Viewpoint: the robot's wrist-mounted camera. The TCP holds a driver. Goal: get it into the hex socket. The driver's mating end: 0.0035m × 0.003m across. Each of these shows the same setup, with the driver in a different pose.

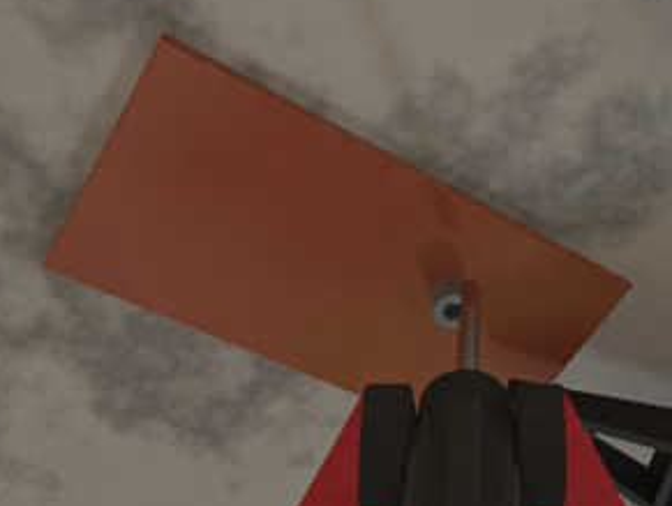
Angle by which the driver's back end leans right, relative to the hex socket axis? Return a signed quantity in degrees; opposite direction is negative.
-8
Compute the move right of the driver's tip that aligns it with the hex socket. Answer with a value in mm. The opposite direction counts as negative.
-4
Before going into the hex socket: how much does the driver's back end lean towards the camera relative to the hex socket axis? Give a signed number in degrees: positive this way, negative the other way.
9
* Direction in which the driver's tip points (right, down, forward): [0.00, -0.41, 0.91]
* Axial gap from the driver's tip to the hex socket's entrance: 0 mm

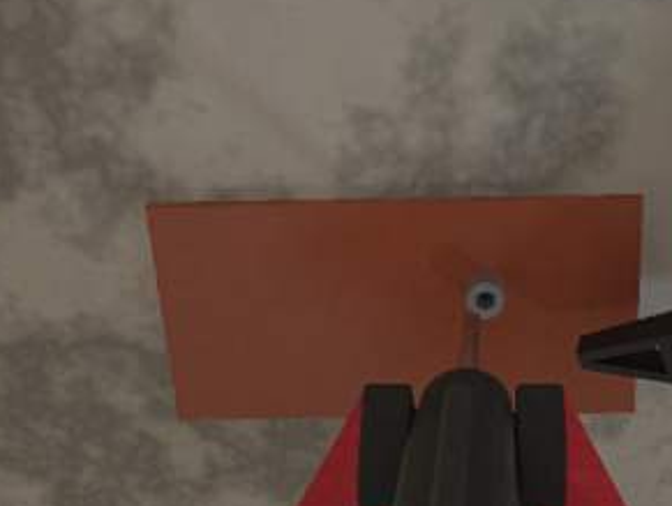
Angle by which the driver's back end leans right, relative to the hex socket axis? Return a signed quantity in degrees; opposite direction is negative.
0
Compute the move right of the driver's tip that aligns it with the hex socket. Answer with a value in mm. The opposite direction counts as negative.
2
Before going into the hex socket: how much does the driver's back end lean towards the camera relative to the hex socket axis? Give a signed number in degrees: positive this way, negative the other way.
6
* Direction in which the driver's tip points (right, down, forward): [0.00, -0.27, 0.96]
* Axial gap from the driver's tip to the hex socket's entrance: 10 mm

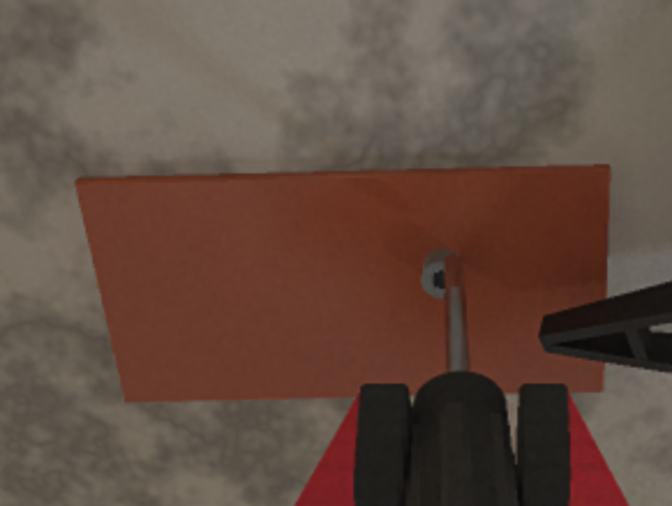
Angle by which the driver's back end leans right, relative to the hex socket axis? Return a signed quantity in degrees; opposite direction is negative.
4
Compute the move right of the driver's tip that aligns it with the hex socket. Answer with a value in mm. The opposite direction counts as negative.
-2
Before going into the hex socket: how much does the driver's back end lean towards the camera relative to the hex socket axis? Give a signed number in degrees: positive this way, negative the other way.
-6
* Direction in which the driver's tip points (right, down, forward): [-0.06, -0.53, 0.85]
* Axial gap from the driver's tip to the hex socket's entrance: 1 mm

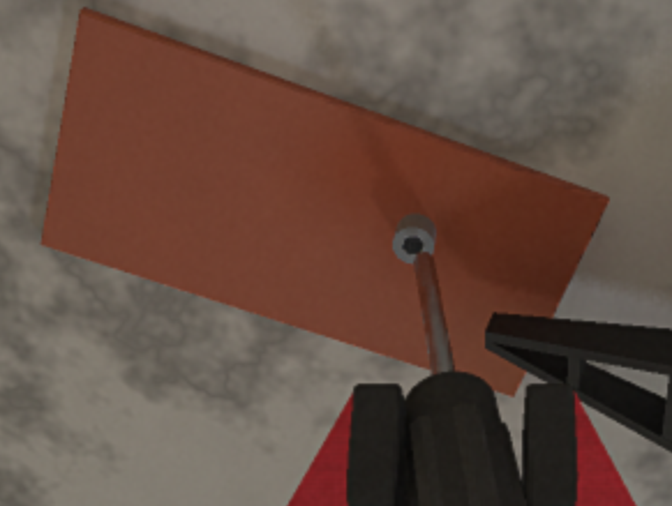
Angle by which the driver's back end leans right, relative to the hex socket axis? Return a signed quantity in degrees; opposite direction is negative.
11
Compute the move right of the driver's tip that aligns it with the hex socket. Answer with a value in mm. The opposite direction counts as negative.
-2
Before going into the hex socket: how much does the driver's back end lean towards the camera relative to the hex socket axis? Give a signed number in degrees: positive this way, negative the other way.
-2
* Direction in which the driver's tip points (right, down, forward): [-0.15, -0.54, 0.83]
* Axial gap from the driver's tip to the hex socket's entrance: 3 mm
